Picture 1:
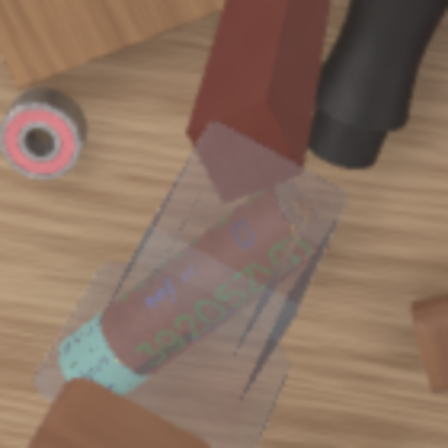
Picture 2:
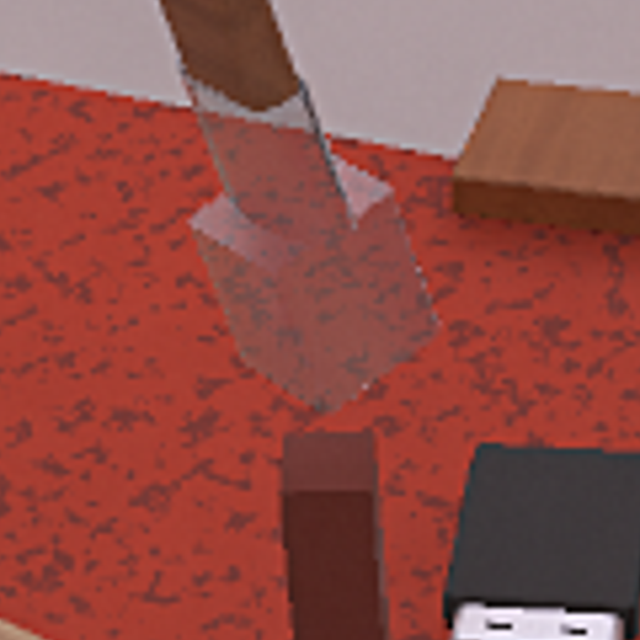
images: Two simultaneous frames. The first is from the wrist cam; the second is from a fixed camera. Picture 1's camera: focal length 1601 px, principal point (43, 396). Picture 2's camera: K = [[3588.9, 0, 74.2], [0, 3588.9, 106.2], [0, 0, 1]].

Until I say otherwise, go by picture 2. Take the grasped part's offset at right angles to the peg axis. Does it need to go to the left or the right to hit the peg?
left

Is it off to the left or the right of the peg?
right

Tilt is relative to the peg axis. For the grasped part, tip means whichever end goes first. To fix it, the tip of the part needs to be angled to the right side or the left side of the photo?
It needs to be angled to the left side.

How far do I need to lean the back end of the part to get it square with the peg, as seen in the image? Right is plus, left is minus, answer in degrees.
13°
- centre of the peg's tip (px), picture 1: (244, 153)
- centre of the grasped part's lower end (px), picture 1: (251, 208)
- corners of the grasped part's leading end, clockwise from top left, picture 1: (212, 116), (353, 191), (287, 295), (156, 224)
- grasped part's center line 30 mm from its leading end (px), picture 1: (146, 411)
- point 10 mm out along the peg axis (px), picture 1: (233, 199)
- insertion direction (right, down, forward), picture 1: [0.20, -0.58, 0.79]
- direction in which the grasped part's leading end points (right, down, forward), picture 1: [0.38, -0.64, 0.67]
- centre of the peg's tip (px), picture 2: (327, 461)
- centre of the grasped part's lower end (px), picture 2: (342, 348)
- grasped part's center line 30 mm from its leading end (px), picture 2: (250, 99)
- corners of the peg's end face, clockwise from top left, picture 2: (283, 433), (375, 432), (371, 490), (278, 492)
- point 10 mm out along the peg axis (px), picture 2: (320, 381)
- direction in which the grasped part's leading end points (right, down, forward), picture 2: [0.32, 0.80, 0.51]
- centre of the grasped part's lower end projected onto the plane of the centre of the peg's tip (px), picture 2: (351, 460)
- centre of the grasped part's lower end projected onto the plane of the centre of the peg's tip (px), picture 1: (264, 143)
